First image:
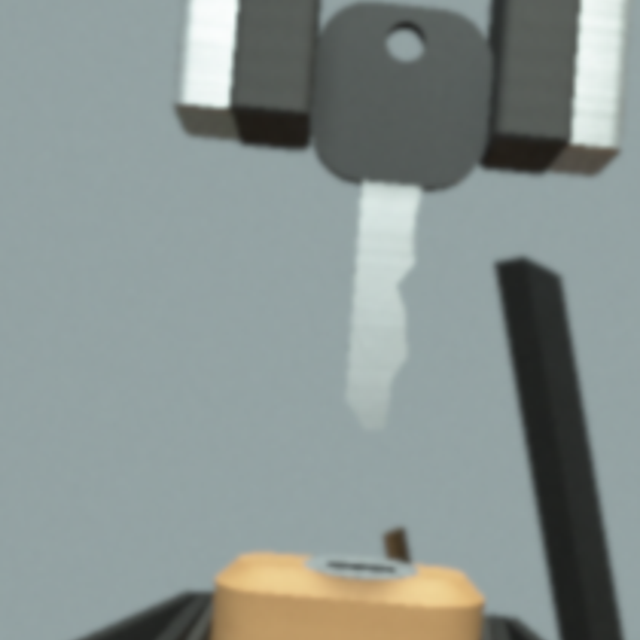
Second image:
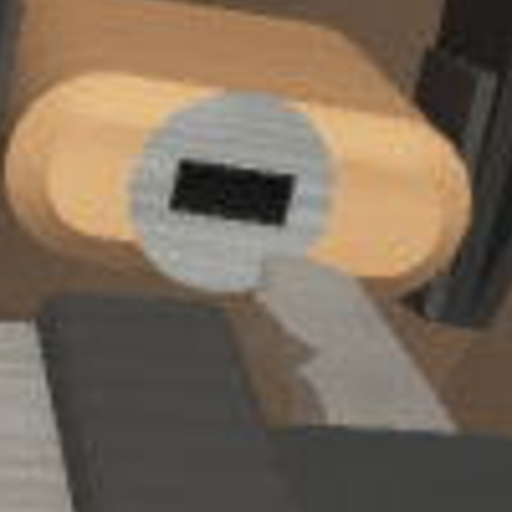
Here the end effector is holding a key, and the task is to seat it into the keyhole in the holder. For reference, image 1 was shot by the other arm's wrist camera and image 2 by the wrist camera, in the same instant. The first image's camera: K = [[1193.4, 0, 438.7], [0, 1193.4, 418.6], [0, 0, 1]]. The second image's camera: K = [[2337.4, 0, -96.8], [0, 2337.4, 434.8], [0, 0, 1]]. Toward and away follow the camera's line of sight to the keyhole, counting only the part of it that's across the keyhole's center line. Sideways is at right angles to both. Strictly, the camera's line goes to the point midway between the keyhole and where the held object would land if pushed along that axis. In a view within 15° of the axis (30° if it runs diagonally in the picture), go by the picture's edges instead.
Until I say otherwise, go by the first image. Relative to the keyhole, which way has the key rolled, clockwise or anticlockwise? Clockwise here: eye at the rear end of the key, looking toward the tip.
Anticlockwise

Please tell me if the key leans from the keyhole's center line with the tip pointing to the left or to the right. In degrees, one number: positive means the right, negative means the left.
0.0
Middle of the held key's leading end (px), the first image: [374, 429]
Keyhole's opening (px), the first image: [361, 567]
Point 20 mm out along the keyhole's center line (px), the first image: [376, 380]
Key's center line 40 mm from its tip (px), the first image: [405, 46]
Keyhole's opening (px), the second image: [232, 193]
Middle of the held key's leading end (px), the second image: [277, 274]
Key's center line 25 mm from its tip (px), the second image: [387, 461]
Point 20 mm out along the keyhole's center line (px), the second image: [300, 307]
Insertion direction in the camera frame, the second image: [-0.05, -0.39, 0.92]
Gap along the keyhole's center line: 14.8 mm
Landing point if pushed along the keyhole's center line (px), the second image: [229, 192]
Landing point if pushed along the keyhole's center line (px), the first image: [362, 567]
